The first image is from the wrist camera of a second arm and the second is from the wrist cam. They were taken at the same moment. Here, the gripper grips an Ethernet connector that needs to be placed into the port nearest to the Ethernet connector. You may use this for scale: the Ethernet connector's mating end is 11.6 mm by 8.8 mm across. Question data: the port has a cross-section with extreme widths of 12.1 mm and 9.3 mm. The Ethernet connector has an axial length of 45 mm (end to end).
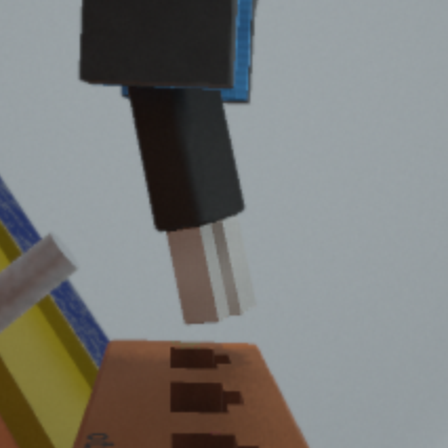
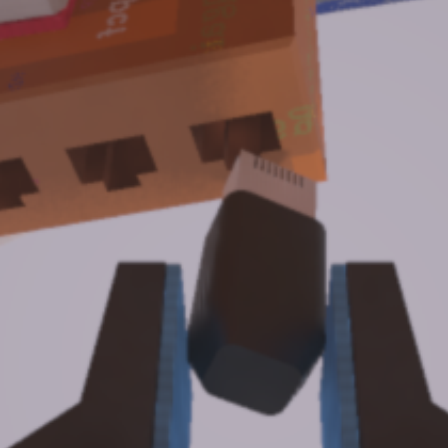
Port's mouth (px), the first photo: [192, 357]
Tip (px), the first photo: [220, 312]
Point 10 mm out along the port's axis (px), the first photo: [196, 291]
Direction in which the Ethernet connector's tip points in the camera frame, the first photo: [0.21, 0.97, -0.11]
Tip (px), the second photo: [269, 184]
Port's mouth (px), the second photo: [236, 137]
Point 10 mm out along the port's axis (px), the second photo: [235, 184]
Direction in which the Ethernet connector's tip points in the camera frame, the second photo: [0.05, -0.61, 0.79]
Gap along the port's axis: 6.1 mm
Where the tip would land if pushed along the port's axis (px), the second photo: [269, 155]
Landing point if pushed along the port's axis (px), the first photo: [218, 352]
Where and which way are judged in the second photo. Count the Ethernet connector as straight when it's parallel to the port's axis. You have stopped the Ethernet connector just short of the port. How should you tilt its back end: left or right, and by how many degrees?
Right, 3.2°
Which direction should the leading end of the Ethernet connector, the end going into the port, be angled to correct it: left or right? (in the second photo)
left
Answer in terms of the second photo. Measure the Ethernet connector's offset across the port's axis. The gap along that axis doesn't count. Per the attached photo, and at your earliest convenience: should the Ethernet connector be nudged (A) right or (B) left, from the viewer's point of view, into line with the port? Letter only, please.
B
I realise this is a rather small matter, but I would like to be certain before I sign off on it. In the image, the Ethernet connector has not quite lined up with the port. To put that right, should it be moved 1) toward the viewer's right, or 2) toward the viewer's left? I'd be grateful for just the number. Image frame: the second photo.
2
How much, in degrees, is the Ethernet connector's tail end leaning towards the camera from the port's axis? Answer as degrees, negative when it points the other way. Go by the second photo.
14.5
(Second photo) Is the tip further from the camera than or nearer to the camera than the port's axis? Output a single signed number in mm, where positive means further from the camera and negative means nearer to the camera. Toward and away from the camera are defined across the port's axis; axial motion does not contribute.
3.3
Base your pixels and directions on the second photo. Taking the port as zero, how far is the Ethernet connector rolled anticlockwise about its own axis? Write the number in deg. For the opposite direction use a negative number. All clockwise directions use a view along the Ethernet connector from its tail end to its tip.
-35.8
